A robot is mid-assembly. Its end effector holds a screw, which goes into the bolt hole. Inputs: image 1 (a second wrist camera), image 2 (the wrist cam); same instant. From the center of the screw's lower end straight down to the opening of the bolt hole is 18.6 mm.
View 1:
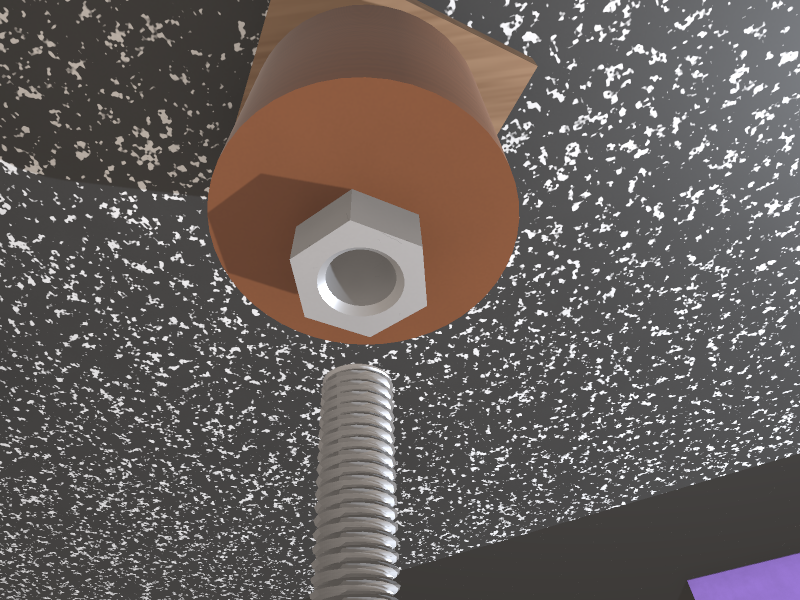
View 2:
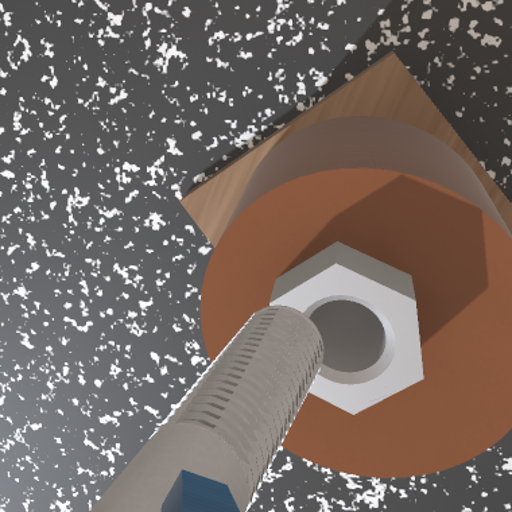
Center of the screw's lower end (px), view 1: [357, 381]
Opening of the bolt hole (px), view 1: [360, 283]
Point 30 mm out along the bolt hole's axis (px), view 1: [358, 379]
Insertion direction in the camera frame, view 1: [-0.02, -0.64, 0.77]
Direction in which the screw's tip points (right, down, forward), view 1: [-0.03, -0.76, 0.65]
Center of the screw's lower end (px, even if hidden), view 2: [284, 343]
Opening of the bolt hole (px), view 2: [344, 340]
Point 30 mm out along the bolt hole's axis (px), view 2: [342, 417]
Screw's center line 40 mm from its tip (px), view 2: [218, 442]
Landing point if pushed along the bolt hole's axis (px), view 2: [291, 303]
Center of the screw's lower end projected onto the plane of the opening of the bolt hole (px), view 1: [359, 325]
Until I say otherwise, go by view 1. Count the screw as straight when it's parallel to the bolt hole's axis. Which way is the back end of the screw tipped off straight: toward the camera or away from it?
The back end is tipped away from the camera.
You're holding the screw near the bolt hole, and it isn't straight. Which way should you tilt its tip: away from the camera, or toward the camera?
away
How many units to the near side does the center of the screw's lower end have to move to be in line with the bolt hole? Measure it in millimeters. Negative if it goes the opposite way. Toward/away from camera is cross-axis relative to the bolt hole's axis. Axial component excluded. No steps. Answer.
13.3
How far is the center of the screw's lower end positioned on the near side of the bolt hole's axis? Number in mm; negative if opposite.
-13.3
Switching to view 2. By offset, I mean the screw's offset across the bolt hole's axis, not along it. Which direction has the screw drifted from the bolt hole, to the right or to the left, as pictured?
It has drifted to the left.
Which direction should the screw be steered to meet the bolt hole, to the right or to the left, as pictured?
It should be steered to the right.
